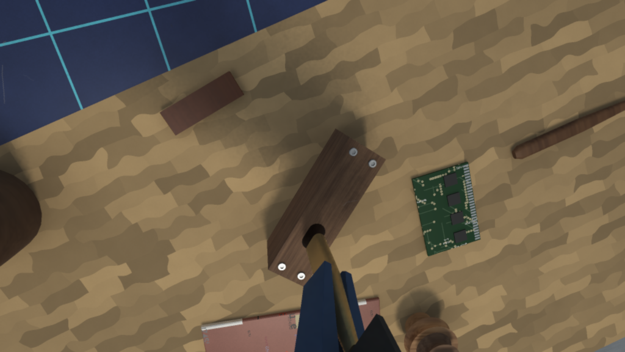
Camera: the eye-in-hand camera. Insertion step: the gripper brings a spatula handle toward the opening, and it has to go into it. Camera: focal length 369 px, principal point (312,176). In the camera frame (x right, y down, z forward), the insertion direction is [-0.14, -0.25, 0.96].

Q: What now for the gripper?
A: It's lined up and straight, so push it straight in.
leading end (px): (314,241)
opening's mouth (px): (313,236)
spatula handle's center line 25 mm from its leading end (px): (322,263)
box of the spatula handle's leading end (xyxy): [309, 234, 320, 247]
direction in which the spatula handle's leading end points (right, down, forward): [-0.14, -0.24, 0.96]
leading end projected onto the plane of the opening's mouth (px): (313,237)
